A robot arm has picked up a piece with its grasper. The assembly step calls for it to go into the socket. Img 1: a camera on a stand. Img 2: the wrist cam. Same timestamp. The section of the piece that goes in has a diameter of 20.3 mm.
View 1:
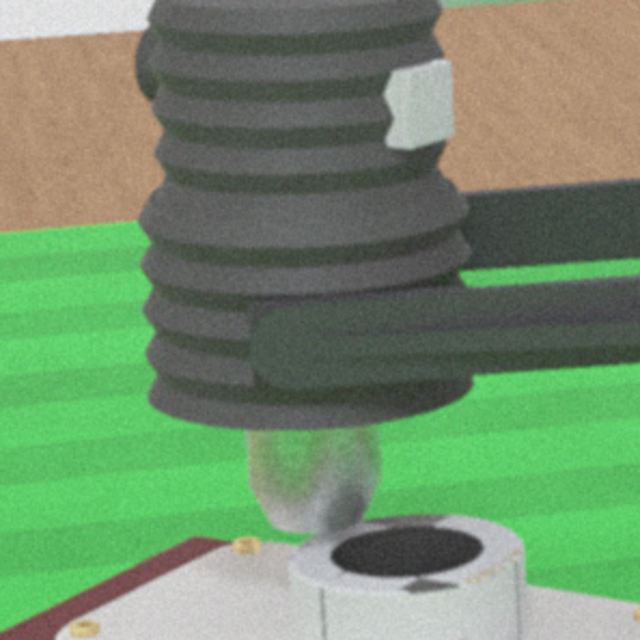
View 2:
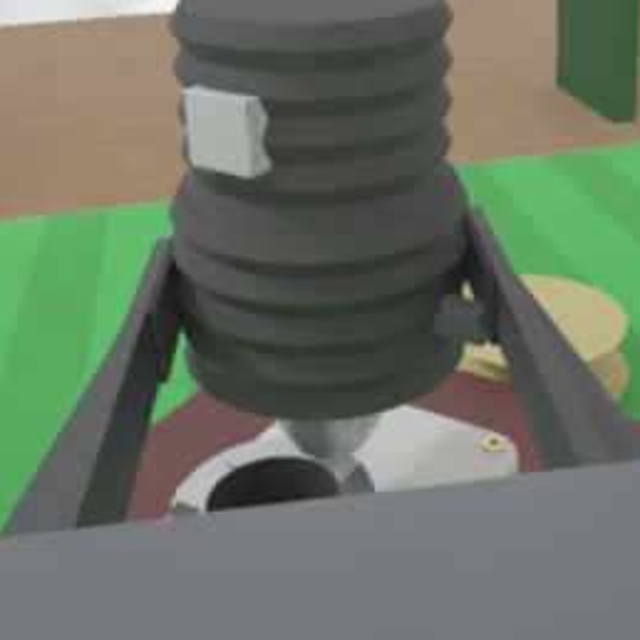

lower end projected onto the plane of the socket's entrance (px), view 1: (318, 534)
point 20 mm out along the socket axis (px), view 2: (261, 399)
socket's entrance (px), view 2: (273, 497)
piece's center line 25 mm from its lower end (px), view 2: (325, 316)
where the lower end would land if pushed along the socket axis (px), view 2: (331, 445)
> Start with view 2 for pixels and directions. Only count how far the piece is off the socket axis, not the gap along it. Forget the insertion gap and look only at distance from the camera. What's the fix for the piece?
Move it toward the camera.
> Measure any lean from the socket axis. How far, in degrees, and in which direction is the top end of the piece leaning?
2° to the right
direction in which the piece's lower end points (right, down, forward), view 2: [0.01, 0.92, 0.38]
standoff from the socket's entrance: 2.5 mm
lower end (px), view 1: (317, 519)
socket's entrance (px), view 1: (407, 551)
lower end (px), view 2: (330, 434)
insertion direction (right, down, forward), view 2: [0.04, 0.93, 0.37]
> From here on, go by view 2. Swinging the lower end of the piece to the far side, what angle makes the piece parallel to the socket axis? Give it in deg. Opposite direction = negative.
-1
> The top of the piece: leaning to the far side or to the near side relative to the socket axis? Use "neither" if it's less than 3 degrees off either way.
neither
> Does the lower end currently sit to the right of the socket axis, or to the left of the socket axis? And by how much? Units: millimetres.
11.2 mm right
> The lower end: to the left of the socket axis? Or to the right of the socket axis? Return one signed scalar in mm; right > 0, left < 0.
+11.2
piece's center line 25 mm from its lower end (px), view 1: (310, 360)
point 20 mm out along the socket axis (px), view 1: (399, 424)
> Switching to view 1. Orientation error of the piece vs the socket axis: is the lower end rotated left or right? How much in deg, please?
1 degree left
